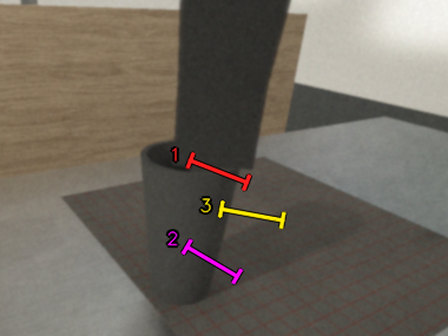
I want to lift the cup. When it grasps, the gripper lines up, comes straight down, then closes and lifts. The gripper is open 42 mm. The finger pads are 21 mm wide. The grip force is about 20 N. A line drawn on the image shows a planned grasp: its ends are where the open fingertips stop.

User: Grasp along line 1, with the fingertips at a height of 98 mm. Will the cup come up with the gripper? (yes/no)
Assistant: yes
